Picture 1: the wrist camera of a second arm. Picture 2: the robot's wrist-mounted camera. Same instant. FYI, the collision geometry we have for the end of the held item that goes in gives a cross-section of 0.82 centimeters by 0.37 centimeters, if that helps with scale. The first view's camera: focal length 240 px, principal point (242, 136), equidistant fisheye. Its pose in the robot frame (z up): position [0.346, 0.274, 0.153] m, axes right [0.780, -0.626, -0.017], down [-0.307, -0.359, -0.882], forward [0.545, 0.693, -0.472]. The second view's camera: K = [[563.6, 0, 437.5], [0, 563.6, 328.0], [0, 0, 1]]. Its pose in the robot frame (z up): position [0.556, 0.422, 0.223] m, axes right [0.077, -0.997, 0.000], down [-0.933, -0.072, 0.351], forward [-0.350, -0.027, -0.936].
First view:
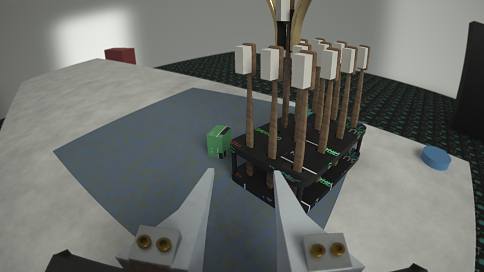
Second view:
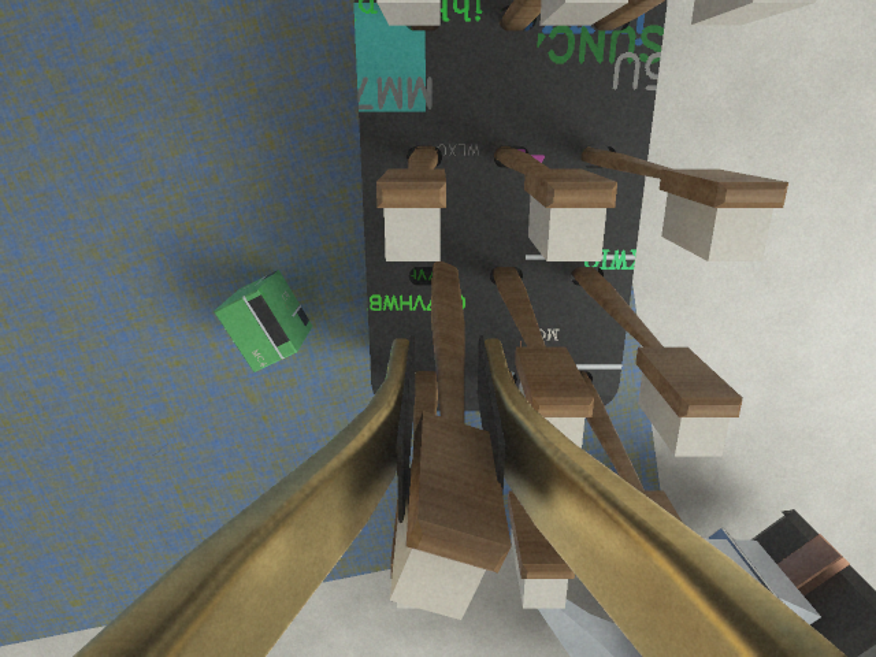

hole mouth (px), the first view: (276, 131)
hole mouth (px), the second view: (425, 276)
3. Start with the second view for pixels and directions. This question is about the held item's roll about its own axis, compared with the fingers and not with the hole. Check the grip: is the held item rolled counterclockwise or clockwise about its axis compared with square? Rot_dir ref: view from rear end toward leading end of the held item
clockwise
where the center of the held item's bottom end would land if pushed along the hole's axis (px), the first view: (283, 132)
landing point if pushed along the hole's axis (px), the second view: (444, 261)
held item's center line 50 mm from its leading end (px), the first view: (287, 78)
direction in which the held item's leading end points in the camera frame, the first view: [0.02, 0.88, 0.47]
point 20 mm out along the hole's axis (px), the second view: (423, 293)
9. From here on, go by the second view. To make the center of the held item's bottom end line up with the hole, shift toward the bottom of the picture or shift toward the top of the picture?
down
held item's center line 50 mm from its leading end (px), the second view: (447, 318)
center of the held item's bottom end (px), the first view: (284, 127)
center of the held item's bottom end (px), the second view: (445, 266)
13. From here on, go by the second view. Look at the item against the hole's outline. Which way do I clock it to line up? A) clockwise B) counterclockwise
B
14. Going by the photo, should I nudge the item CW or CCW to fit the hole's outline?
Nudge it 20° CCW.
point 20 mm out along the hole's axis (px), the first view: (276, 113)
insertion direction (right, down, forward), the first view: [0.02, 0.88, 0.47]
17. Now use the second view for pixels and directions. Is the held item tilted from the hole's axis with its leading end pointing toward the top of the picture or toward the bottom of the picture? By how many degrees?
0 deg
